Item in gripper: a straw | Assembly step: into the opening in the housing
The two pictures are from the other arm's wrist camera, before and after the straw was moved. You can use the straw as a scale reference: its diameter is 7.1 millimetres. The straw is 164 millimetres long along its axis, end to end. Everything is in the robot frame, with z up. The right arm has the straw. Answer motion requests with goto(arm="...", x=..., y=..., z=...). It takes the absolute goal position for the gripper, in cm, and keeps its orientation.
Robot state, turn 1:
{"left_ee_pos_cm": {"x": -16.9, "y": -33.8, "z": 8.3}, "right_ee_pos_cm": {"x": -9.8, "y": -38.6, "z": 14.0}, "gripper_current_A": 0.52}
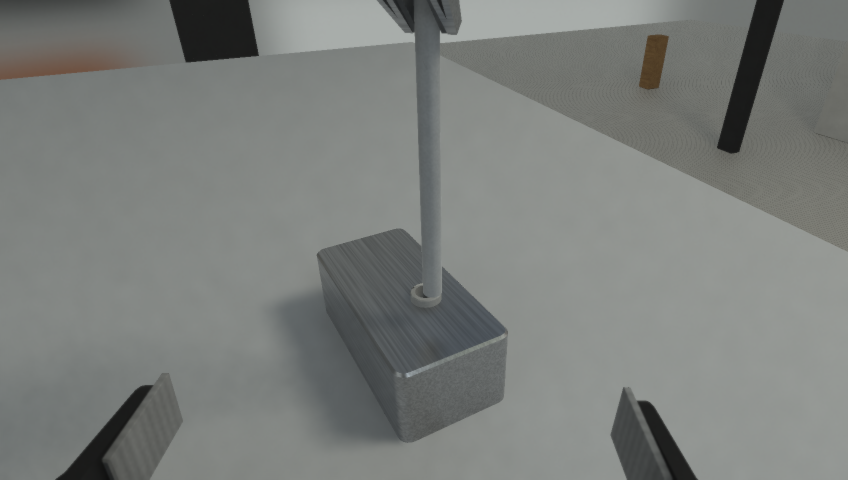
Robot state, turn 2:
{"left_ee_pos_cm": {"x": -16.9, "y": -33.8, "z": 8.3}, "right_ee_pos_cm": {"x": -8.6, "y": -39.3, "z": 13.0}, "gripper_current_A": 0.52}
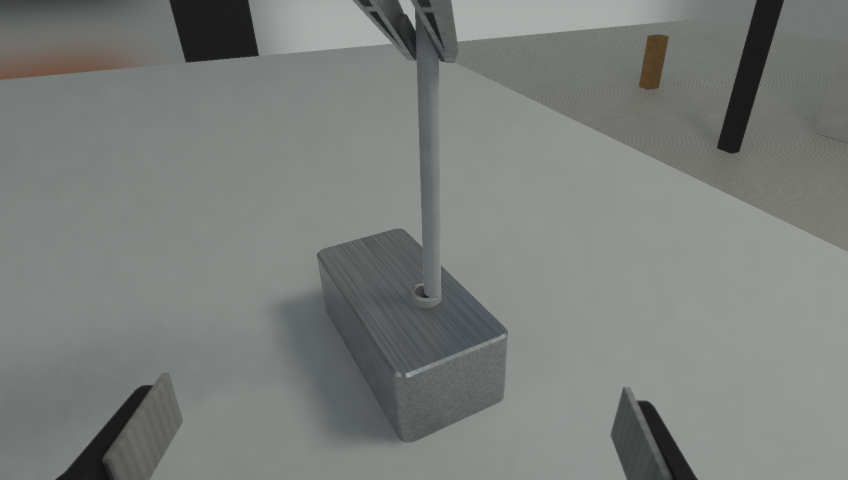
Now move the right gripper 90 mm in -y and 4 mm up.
goto(arm="right", x=-8.6, y=-48.3, z=13.4)
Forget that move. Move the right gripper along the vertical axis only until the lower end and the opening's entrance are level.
goto(arm="right", x=-8.6, y=-39.3, z=13.0)
